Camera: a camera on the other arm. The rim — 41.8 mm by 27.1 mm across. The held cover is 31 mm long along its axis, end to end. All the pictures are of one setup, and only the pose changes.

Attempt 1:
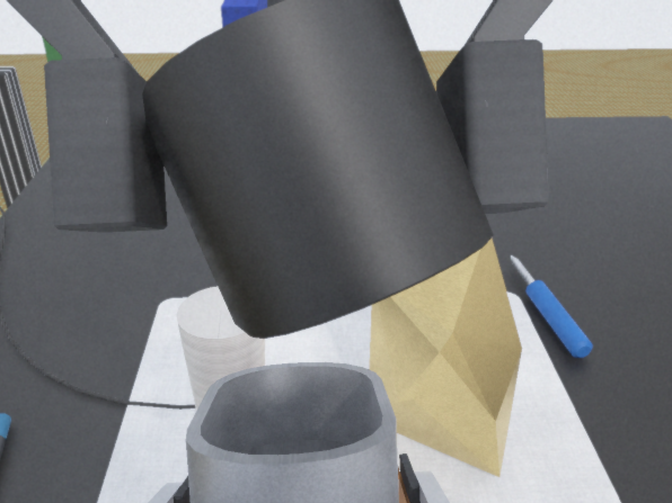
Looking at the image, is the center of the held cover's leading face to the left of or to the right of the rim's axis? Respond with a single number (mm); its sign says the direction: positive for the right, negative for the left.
8.9

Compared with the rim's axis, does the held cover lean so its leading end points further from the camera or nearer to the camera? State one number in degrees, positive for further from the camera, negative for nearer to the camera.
-1.1

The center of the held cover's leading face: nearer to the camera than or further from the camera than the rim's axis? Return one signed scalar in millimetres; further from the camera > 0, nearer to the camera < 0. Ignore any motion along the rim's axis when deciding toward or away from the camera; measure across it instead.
-0.3

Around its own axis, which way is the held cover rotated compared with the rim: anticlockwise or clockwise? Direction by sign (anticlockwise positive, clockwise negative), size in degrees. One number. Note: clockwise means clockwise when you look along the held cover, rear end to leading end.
14.4

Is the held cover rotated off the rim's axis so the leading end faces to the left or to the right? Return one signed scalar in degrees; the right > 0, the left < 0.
20.3
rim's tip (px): (293, 401)

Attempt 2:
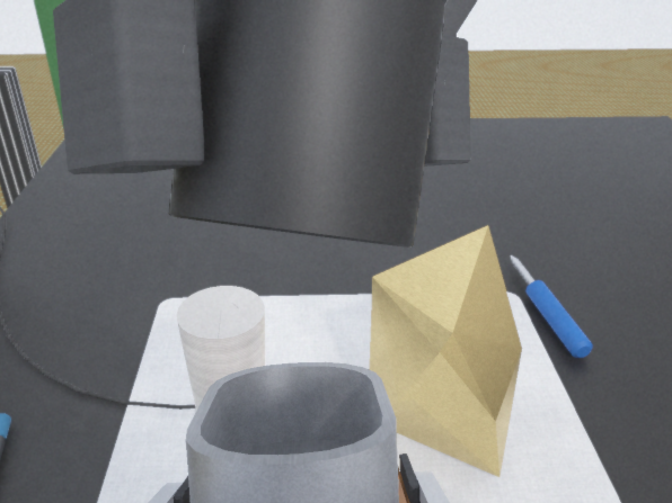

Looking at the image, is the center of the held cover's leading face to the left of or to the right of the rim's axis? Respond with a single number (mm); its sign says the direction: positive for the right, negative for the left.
-0.4

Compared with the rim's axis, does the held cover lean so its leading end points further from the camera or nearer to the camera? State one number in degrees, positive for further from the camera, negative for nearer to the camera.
-2.9

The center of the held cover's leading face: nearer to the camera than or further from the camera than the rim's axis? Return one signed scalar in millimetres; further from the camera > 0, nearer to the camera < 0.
7.1

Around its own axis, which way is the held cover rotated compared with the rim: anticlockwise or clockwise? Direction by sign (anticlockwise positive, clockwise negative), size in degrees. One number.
13.7

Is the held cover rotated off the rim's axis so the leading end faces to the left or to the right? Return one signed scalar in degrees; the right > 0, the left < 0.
-10.4
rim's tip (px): (293, 401)
